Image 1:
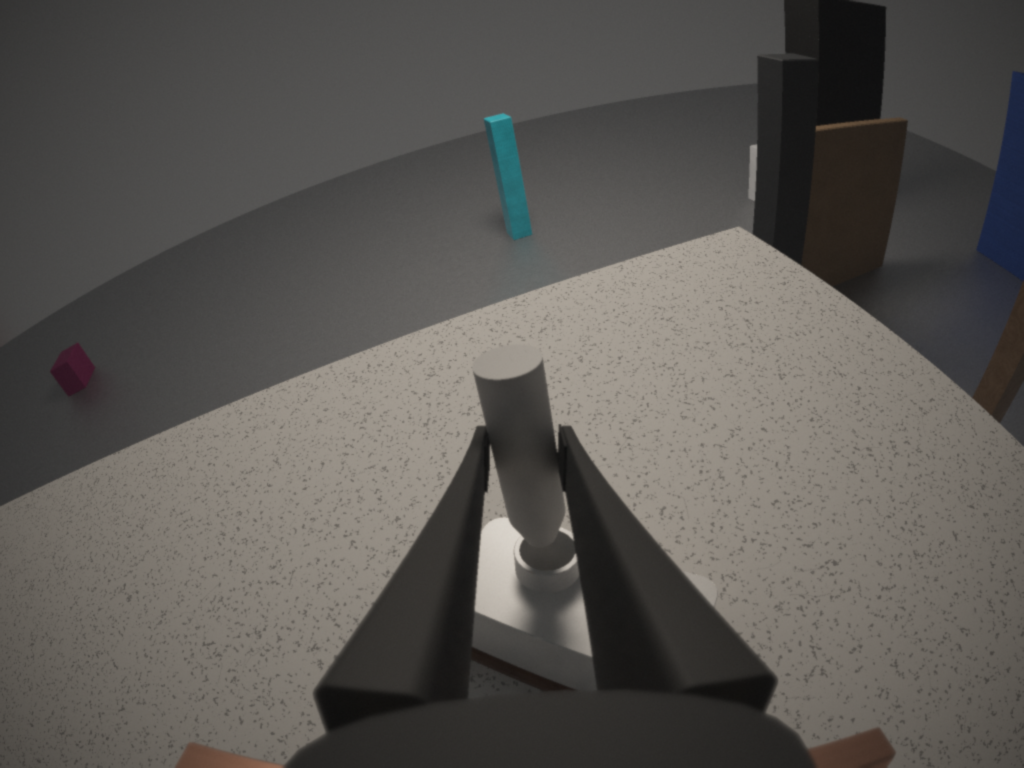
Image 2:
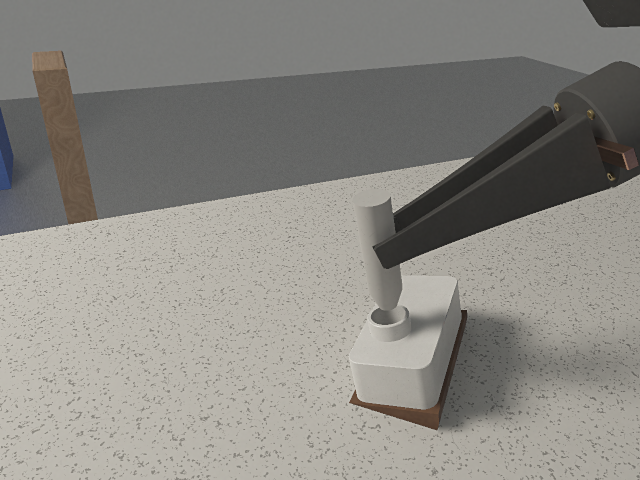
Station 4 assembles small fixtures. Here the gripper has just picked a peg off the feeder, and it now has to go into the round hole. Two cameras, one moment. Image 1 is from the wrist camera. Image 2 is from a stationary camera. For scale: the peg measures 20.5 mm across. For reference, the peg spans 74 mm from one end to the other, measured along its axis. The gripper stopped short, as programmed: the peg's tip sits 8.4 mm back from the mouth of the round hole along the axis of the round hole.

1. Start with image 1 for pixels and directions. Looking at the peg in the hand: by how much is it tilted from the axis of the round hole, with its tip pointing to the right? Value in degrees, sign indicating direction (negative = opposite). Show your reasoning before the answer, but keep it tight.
Tip at (541, 535)
50 mm back along its center line: (520, 427)
If it were straight, that would be at (536, 425)
The difference has a component of 16.8 px to the left
At about 3.22 px/mm, that's 16.8 / 3.22 = 5.2 mm
Its back end leans asin(5.2 / 50) = 6° that way, so its tip points to the right
Final answer: +6
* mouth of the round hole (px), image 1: (547, 549)
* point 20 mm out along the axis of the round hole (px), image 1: (546, 512)
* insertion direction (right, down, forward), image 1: [0.06, 0.86, 0.50]
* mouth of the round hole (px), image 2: (388, 314)
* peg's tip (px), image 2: (387, 304)
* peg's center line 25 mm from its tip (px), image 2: (382, 271)
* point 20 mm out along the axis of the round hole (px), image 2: (383, 286)
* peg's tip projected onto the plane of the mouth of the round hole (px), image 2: (389, 316)
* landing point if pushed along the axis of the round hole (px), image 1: (541, 550)
